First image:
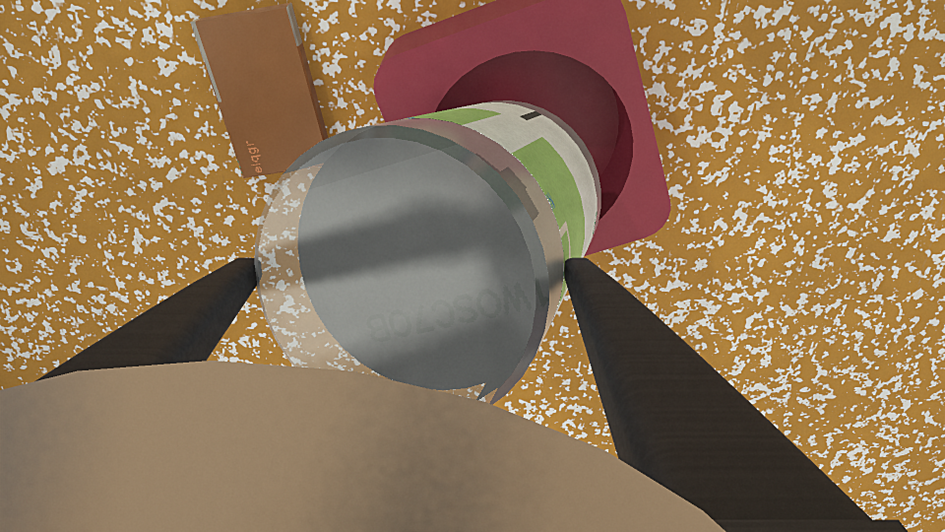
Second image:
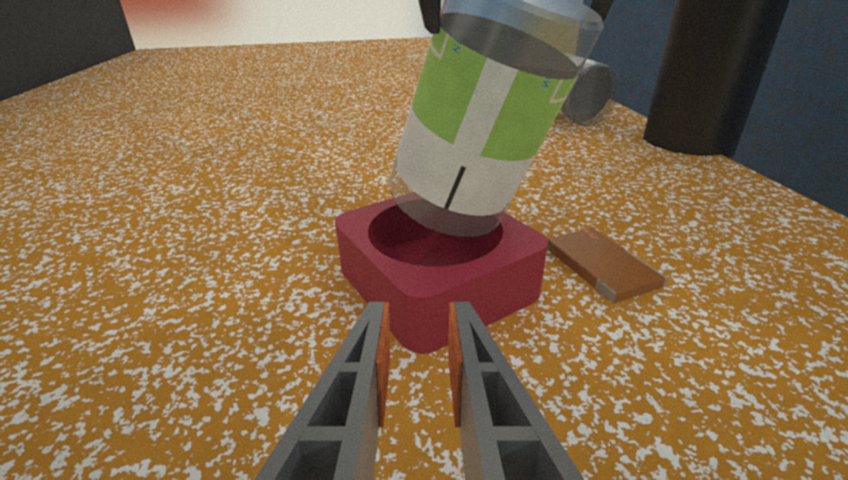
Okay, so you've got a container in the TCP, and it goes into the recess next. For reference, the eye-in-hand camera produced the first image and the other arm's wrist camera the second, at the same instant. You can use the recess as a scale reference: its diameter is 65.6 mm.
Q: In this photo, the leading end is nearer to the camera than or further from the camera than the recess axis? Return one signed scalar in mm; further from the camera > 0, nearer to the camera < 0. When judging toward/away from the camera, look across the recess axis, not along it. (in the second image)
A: +11.1
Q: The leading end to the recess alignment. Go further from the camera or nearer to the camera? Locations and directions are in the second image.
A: Nearer
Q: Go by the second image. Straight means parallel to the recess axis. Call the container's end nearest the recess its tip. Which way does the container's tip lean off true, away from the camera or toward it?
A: Away
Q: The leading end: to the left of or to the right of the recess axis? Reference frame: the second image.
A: Right
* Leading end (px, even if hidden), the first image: (506, 197)
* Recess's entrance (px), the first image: (529, 156)
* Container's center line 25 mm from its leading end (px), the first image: (486, 212)
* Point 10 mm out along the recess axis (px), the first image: (531, 168)
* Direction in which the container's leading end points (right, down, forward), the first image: [0.27, -0.26, 0.93]
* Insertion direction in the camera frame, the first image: [0.00, -0.49, 0.87]
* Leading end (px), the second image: (444, 198)
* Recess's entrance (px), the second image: (435, 227)
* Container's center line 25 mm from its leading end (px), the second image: (462, 156)
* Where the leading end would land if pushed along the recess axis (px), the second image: (444, 216)
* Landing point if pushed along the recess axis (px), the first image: (505, 184)
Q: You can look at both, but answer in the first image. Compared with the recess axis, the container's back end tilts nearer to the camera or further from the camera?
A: Nearer
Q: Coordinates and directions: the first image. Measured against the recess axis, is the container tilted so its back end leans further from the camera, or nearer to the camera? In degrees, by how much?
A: 16° nearer
